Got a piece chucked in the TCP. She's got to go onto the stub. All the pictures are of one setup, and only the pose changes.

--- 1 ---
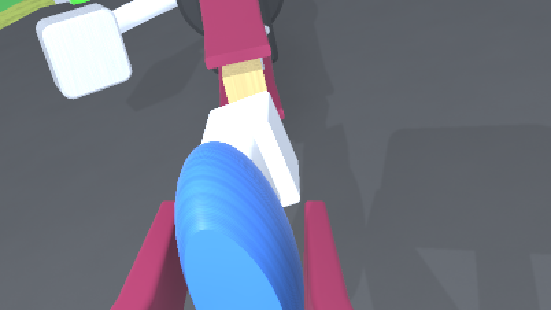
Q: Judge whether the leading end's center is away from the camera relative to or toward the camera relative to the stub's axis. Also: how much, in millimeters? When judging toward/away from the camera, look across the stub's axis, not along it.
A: Toward, 0.3 mm

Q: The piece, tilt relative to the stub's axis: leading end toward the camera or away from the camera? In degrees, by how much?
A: Away, 2°

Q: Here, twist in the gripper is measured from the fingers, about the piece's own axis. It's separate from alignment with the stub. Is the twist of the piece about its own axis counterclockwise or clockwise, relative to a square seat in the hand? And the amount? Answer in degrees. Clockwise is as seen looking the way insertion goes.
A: Counterclockwise, 21°

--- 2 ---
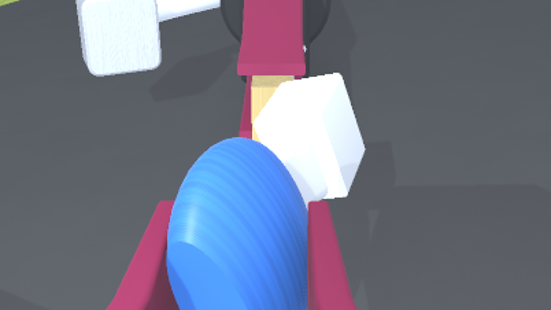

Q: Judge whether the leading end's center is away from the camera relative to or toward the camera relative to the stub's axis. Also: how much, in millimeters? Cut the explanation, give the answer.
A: Toward, 9.3 mm

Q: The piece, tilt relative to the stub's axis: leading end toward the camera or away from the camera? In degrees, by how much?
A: Toward, 8°

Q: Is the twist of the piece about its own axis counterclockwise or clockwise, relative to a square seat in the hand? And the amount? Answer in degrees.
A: Counterclockwise, 20°
